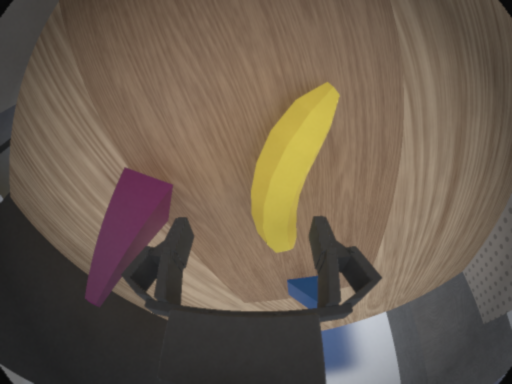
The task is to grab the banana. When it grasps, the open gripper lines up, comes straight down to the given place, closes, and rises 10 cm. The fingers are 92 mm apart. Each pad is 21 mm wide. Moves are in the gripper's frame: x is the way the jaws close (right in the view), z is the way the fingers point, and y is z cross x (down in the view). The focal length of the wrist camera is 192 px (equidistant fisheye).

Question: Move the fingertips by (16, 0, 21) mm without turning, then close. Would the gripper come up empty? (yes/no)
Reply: no

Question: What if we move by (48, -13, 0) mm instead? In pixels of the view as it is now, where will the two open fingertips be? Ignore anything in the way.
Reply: (250, 215) and (370, 211)

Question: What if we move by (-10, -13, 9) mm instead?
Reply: (179, 207) and (298, 206)

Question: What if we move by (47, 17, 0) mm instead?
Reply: (252, 241) and (357, 236)
